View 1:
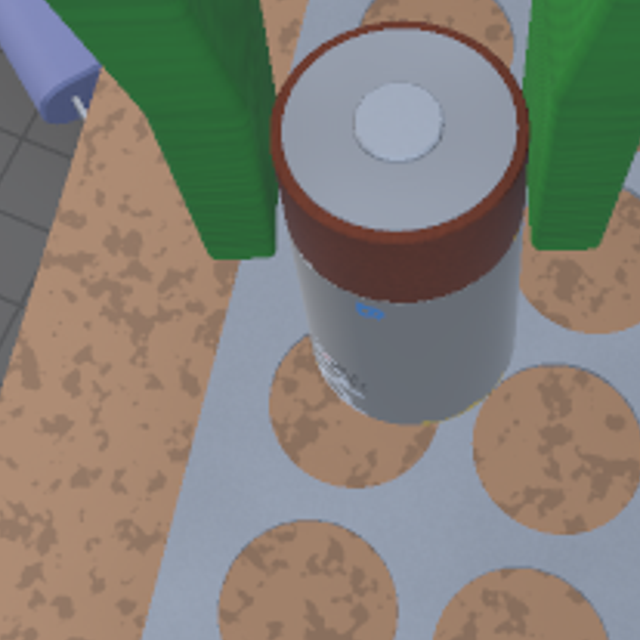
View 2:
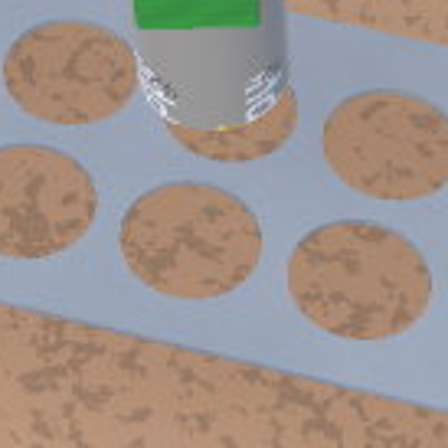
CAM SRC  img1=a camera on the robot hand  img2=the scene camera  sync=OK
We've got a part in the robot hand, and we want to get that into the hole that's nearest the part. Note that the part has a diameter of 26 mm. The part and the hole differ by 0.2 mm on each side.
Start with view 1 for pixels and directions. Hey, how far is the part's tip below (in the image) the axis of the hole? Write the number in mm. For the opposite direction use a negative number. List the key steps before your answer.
Tip at (413, 330), hole at (354, 402)
Gap along the axis ≈ 43.2 mm
Pushed straight in, it lands at (398, 409)
Its miss has a component of 7.2 px toward the bottom of the picture
Scale that way ≈ 6.41 px/mm
Offset = 7.2 / 6.41 = 1.1 mm
=> 1.1
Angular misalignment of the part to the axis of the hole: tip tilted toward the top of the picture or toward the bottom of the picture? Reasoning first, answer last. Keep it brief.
Tip at (413, 330)
50 mm back along its center line: (398, 125)
If it were straight, that would be at (441, 185)
The difference has a component of 61.7 px toward the top of the picture
At about 9.39 px/mm, that's 61.7 / 9.39 = 6.6 mm
Its rear end leans asin(6.6 / 50) = 8° that way, so its tip points toward the bottom of the picture
=> Down
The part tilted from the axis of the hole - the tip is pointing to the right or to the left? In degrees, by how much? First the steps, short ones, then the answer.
Tip at (413, 330)
50 mm back along its center line: (398, 125)
If it were straight, that would be at (441, 185)
The difference has a component of 40.9 px to the left
At about 10.16 px/mm, that's 40.9 / 10.16 = 4.0 mm
Its rear end leans asin(4.0 / 50) = 5° that way, so its tip points to the right
=> 5° right
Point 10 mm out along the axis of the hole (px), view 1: (356, 385)
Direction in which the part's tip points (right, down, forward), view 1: [0.06, 0.48, 0.87]
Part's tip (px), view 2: (214, 67)
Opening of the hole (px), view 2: (190, 238)
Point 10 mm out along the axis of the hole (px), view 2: (194, 208)
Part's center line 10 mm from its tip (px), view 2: (210, 34)
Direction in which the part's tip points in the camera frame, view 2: [0.13, 0.49, 0.86]
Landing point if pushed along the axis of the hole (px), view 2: (197, 209)
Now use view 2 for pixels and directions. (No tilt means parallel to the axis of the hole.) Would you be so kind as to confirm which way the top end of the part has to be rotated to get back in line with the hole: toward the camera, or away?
Away
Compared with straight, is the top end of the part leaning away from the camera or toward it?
Toward
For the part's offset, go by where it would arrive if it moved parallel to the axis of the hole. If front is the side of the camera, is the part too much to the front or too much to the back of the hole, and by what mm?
Too much to the back, 6.7 mm.
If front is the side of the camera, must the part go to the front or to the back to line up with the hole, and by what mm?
To the front, 6.7 mm.
